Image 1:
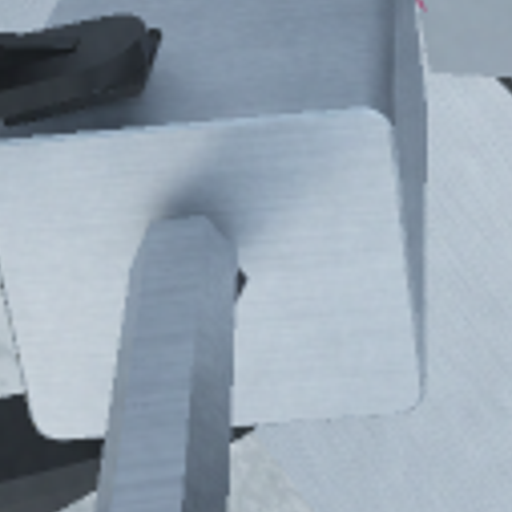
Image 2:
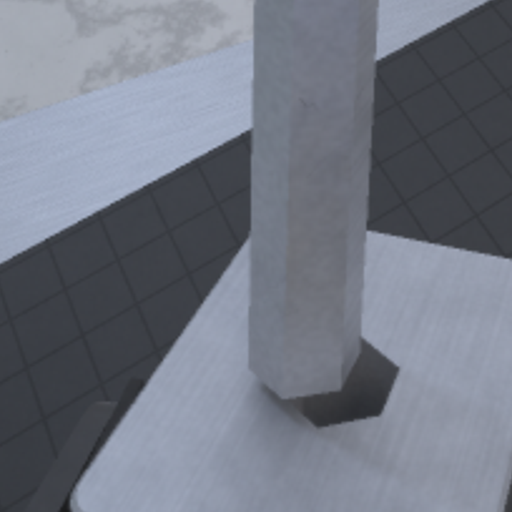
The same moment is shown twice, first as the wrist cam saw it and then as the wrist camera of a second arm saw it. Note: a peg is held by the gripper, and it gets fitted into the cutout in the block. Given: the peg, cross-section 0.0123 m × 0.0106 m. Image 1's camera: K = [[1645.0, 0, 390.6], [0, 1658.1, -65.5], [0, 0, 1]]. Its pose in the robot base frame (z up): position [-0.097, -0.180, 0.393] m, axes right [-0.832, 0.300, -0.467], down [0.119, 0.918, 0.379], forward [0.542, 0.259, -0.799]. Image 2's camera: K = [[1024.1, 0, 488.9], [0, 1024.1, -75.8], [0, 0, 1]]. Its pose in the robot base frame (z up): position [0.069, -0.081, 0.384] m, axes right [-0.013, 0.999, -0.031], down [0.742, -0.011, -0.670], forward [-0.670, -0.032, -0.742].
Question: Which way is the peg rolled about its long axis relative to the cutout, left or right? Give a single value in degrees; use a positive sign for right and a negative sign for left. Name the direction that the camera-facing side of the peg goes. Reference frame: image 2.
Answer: 0
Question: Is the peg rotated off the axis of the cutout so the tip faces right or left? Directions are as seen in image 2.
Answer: Left
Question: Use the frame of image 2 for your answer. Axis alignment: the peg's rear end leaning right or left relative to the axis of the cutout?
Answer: Right
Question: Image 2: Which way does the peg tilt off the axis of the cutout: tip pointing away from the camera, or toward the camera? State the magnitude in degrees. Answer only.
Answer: Toward, 5°
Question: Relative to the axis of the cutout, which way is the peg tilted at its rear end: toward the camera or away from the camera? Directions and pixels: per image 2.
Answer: Away
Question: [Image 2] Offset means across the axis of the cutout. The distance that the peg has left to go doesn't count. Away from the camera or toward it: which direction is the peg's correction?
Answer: Toward the camera.
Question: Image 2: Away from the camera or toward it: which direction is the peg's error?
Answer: Away from the camera.
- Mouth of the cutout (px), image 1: (190, 283)
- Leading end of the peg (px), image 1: (184, 258)
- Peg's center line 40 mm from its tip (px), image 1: (162, 494)
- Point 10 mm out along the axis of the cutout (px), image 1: (178, 334)
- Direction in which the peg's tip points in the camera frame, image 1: [-0.07, -0.35, 0.93]
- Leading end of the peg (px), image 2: (304, 360)
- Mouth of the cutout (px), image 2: (340, 379)
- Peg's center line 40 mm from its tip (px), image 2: (316, 24)
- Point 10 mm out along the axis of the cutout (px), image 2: (340, 307)
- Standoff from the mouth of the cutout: 0.2 cm
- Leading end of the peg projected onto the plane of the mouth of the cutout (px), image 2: (305, 371)
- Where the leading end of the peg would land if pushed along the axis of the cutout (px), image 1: (185, 251)
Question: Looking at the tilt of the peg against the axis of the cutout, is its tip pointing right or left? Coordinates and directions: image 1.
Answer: Left
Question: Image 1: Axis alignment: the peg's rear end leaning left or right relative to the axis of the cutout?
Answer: Right
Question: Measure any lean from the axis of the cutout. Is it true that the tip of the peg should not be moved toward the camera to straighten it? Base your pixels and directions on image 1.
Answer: No
